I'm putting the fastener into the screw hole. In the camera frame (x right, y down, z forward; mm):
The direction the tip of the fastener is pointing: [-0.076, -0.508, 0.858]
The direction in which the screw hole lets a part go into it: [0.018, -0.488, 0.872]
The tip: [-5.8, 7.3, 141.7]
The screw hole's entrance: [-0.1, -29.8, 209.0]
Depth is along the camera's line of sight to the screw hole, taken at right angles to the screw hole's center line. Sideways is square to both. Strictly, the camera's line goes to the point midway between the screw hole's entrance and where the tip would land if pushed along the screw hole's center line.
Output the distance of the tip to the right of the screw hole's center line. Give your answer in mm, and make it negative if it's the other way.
-4
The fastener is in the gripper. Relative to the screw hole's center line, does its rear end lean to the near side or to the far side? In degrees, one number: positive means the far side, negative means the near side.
+1.0
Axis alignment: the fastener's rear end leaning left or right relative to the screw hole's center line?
Right
